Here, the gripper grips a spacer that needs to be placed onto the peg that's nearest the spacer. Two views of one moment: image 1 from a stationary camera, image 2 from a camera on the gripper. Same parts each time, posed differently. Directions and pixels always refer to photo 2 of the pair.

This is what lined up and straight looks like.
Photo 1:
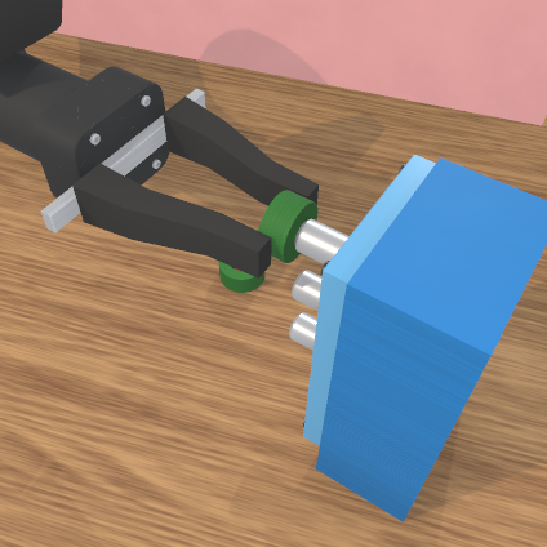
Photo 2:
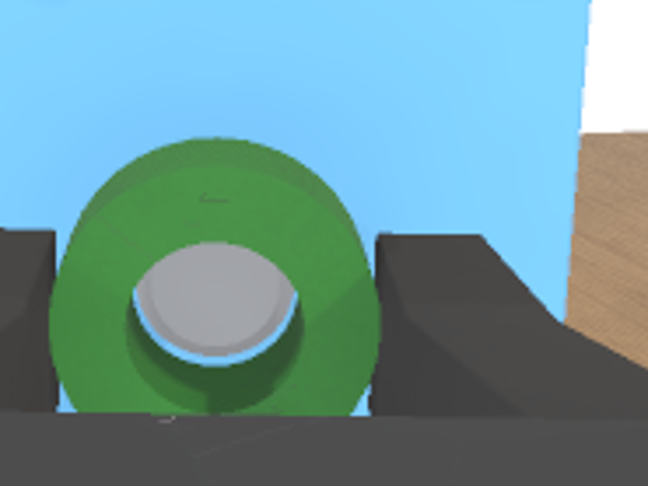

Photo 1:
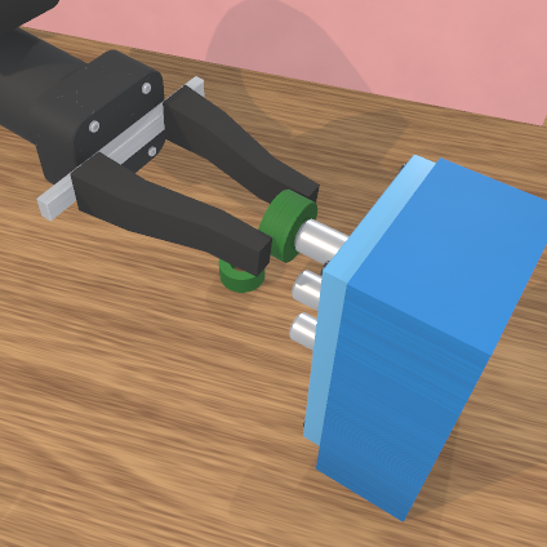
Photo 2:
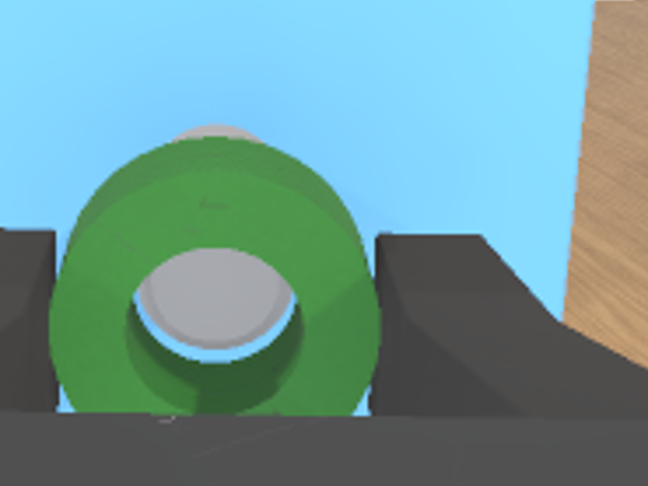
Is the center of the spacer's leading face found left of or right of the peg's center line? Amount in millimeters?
0 mm

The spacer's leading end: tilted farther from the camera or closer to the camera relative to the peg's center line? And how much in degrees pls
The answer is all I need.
farther, 2°

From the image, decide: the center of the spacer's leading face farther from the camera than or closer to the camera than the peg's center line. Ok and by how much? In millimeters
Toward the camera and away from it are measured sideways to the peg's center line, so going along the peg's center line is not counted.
0 mm

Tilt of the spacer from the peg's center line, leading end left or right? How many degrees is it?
0°

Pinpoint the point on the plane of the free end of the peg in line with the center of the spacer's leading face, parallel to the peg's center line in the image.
[215, 282]

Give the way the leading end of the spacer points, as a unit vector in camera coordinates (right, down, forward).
[0.00, -0.36, 0.93]

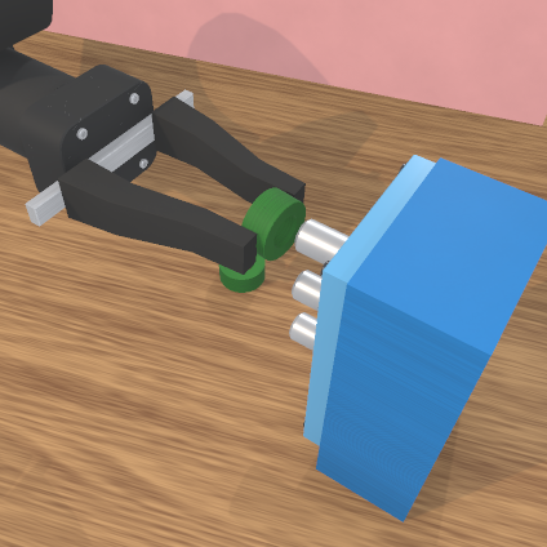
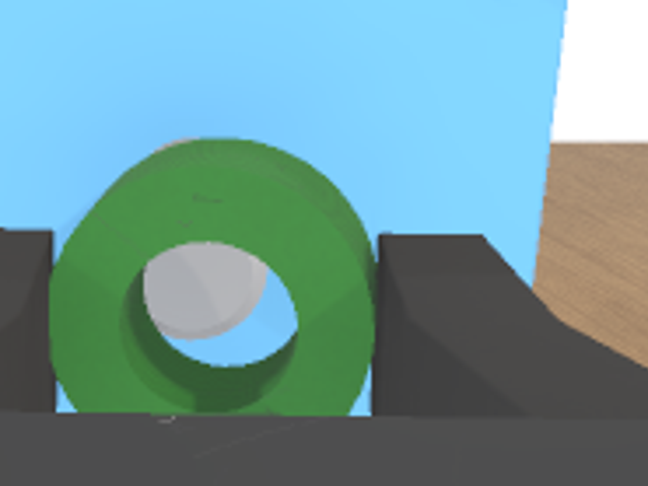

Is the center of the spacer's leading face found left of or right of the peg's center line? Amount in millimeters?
right, 3 mm

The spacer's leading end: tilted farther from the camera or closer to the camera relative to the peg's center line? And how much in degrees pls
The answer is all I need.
0°

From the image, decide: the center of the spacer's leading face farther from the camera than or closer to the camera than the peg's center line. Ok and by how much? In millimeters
0 mm

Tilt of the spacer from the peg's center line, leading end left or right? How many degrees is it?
right, 7°

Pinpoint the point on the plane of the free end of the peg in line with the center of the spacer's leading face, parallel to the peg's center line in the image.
[225, 270]

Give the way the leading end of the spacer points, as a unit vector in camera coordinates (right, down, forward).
[0.12, -0.31, 0.94]

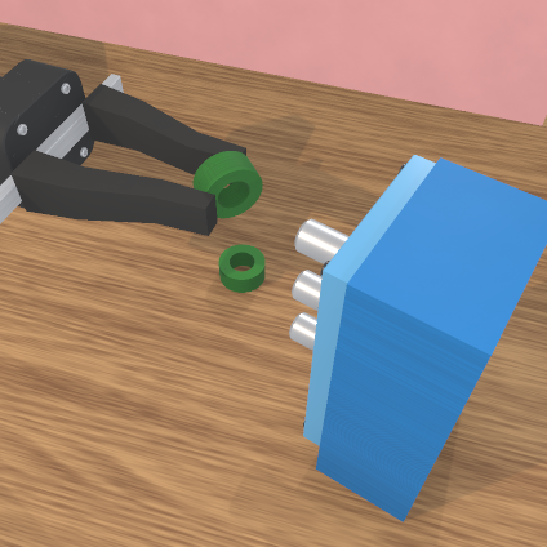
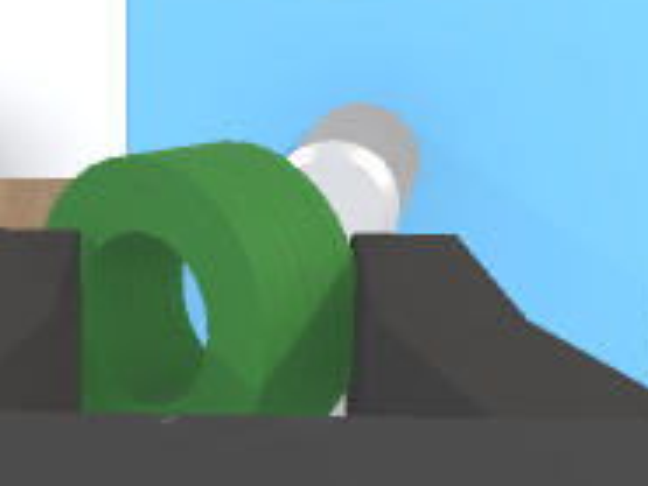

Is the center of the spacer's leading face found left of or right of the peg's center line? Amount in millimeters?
left, 3 mm

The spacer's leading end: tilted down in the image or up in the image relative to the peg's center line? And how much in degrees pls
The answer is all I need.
down, 2°

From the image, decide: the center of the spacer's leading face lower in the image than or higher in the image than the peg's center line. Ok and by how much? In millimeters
0 mm

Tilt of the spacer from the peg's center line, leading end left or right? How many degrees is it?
right, 31°

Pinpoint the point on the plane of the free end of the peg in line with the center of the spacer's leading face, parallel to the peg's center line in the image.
[303, 206]

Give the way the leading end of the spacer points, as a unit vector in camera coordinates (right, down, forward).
[0.68, -0.19, 0.71]

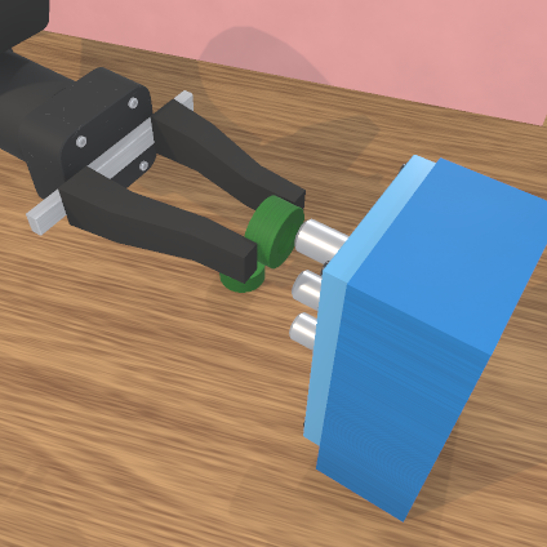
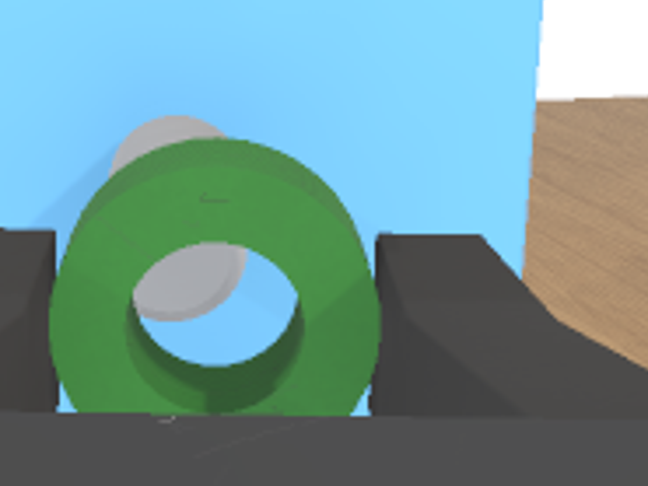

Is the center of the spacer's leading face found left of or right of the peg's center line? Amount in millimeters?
right, 5 mm

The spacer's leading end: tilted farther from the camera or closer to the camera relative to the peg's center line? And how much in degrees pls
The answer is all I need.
farther, 1°

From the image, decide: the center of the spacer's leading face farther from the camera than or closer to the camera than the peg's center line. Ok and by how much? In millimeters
farther, 2 mm

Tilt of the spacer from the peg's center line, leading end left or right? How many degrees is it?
0°

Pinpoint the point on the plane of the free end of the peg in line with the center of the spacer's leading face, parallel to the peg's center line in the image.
[215, 273]

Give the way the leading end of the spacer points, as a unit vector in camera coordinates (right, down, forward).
[0.00, -0.32, 0.95]
